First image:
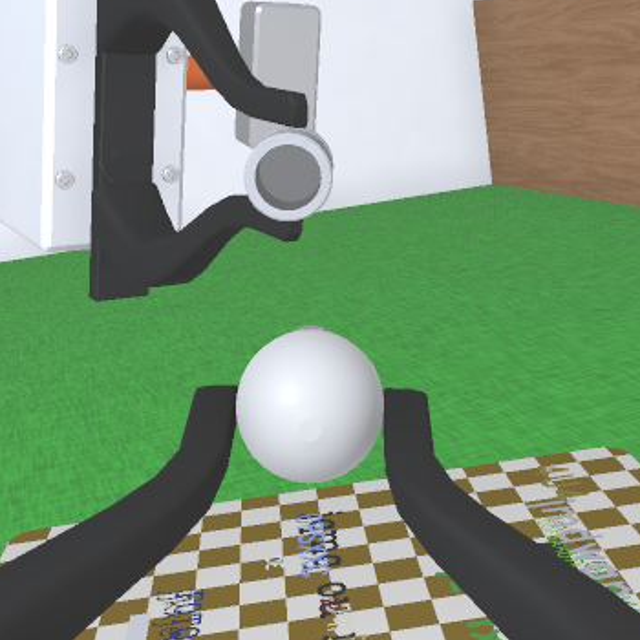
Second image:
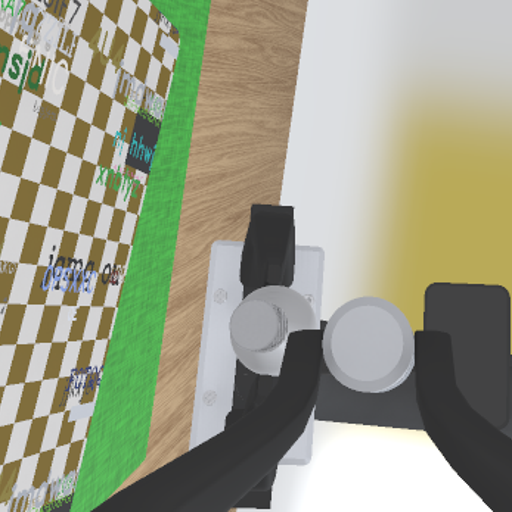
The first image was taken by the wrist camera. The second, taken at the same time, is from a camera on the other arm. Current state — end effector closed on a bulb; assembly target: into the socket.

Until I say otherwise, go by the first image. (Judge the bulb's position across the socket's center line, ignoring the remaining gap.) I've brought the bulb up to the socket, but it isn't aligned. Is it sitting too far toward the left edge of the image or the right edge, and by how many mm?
The right edge, 4.7 mm
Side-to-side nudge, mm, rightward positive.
-4.7 mm
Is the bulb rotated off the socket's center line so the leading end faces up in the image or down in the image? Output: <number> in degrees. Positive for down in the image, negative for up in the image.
0
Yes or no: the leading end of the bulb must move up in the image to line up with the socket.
Yes
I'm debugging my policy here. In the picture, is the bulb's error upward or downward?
Downward
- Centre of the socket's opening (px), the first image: (288, 177)
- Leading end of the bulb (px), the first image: (310, 357)
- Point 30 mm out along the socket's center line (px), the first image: (279, 199)
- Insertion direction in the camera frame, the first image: [0.00, -0.05, 1.00]
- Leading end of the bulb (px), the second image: (253, 324)
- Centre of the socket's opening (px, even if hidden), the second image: (376, 349)
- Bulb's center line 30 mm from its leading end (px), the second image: (276, 330)
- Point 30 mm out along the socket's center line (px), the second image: (384, 355)
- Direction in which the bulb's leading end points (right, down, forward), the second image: [-0.06, -0.34, -0.94]
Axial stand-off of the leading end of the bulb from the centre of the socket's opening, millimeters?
Hard to tell from this far: about 0 to 21 mm. A closer look would help.
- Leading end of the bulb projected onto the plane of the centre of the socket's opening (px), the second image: (238, 318)
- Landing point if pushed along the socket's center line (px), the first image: (313, 332)
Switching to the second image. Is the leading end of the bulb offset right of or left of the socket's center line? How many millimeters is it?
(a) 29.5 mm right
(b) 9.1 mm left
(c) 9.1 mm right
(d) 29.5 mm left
d
